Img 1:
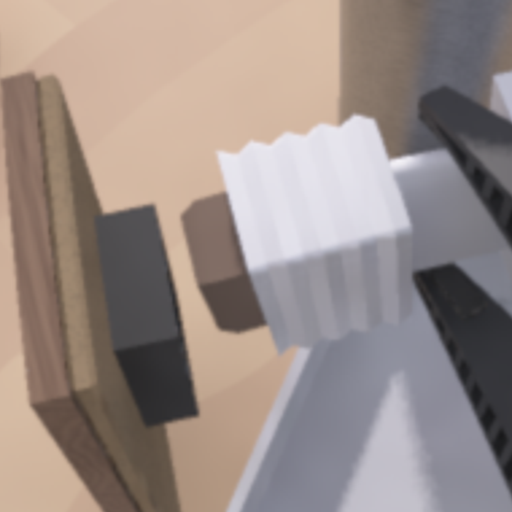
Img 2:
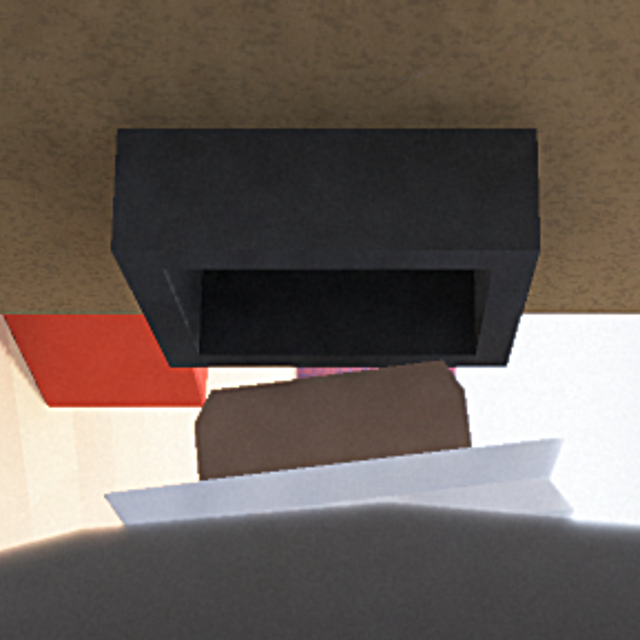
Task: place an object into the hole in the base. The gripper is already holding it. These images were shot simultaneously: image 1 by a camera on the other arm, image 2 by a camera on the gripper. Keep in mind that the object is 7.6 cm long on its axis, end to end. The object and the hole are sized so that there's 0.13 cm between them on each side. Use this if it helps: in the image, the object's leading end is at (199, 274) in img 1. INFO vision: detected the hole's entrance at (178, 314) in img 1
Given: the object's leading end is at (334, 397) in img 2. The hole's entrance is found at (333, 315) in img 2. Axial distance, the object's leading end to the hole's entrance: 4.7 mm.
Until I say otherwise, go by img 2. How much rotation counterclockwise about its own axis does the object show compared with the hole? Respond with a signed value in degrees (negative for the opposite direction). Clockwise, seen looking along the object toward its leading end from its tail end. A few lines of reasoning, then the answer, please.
Across its leading end, its midline runs from (226, 411) to (443, 384)
Matched to the hole, that would run from (225, 409) to (443, 386)
So it's rolled about 4° counterclockwise
So: 4

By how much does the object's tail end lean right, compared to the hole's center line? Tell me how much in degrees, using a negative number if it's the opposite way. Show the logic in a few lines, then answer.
Leading end at (334, 397)
10 mm back along its center line: (347, 509)
If it were straight, that would be at (333, 509)
The difference has a component of 13.3 px right
At about 11.72 px/mm, that's 13.3 / 11.72 = 1.1 mm
Its tail end leans asin(1.1 / 10) = 6° that way, so its leading end points left
So: 6

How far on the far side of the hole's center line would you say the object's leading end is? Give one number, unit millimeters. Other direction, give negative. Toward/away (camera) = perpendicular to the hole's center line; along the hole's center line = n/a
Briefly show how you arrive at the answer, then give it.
Img 2: leading end at (334, 397), hole at (333, 315)
Img 1: leading end at (199, 274), hole at (178, 314)
Let g be the gap along the axis, d the offset away from img 2's camera, and s the offset to the right in img 2
s ≈ 0.2 mm
In img 2 it looks 7.0 mm out along the axis: 0.92 g + 0.38 d = 7.0
In img 1 it looks -6.0 mm across the axis (down is positive): -0.85 d - 0.52 s = -6.0
Solving: g = 4.7 mm, d = 6.9 mm
So: 6.9

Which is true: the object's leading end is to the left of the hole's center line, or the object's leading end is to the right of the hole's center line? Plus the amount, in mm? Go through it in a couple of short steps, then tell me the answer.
Leading end at (334, 397), hole at (333, 315)
Gap along the axis ≈ 4.7 mm
Pushed straight in, it lands at (335, 346)
Its miss has a component of 2.6 px right
Scale that way ≈ 11.77 px/mm
Offset = 2.6 / 11.77 = 0.2 mm
So: right, 0.2 mm

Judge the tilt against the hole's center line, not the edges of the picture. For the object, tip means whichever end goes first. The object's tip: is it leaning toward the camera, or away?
toward

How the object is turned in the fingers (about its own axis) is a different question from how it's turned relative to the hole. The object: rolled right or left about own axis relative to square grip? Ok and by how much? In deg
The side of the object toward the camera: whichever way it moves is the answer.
left, 3 degrees
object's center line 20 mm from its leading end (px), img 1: (315, 242)
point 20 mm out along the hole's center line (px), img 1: (297, 291)
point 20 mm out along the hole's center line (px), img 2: (330, 554)
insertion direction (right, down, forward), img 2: [0.00, -0.98, 0.21]
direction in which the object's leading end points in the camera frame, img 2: [-0.11, -0.98, 0.17]
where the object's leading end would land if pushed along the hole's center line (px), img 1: (172, 280)

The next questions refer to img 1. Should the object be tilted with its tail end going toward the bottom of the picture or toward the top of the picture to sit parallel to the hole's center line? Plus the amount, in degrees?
down, 5 degrees

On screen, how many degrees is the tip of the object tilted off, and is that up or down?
5°, down

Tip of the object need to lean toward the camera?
Yes

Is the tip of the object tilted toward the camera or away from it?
away
